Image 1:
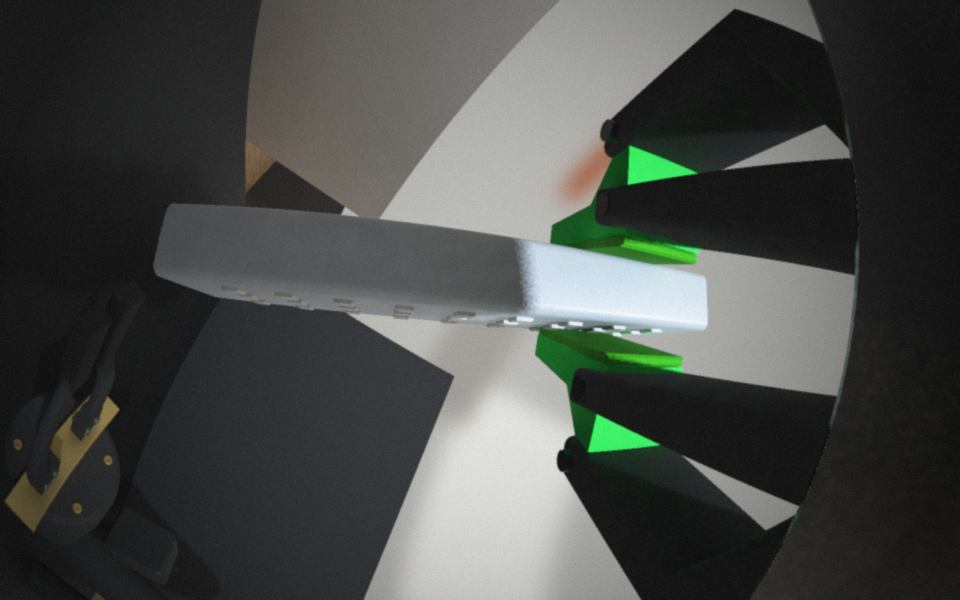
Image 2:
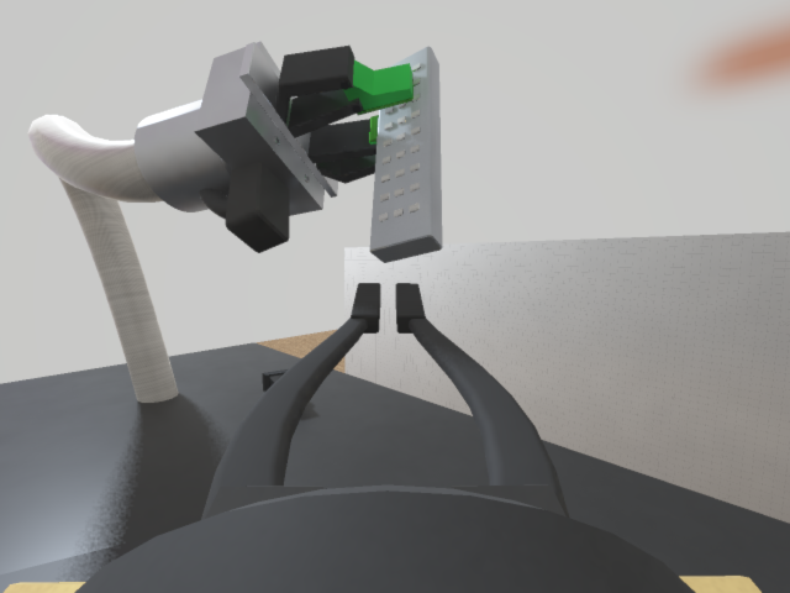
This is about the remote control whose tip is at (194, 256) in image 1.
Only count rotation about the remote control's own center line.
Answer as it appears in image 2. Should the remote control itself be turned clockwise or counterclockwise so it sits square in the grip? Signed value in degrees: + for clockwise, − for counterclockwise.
12

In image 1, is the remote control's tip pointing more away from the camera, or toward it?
away

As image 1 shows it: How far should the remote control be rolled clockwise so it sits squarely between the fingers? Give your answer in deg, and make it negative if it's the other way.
-12
